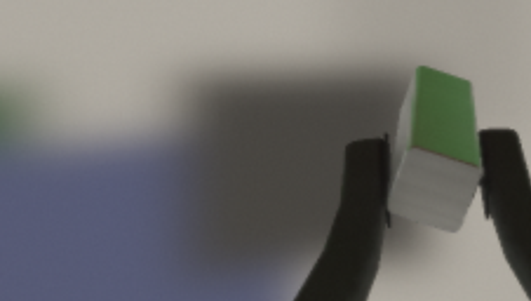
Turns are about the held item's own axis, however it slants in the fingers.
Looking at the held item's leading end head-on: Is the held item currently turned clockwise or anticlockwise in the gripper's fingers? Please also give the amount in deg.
Anticlockwise, 23°
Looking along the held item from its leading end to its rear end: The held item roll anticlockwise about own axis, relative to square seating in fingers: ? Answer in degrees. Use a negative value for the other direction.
23
